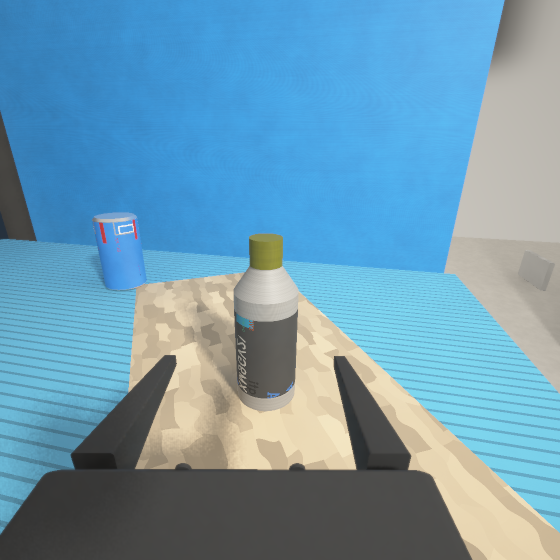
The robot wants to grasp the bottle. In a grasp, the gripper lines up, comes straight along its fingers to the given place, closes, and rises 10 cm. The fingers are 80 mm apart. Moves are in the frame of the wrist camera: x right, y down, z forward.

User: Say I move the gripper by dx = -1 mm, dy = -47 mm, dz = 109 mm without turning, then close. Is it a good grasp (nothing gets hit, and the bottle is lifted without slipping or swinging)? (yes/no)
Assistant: yes

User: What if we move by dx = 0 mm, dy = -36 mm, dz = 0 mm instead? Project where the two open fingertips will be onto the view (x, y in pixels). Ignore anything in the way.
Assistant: (176, 288) and (334, 289)

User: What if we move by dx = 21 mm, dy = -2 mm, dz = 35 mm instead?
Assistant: (228, 342) and (357, 343)

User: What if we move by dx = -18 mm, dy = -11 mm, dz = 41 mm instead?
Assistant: (170, 326) and (295, 327)

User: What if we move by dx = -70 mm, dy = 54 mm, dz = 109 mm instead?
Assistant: (136, 390) and (229, 390)

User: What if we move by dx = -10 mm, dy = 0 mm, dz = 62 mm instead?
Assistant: (191, 337) and (305, 338)

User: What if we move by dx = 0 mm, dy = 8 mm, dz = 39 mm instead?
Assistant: (196, 356) and (323, 357)

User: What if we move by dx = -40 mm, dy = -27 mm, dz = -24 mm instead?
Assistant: (65, 310) and (251, 311)

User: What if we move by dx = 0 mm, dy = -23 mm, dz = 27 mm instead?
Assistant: (191, 309) and (326, 311)
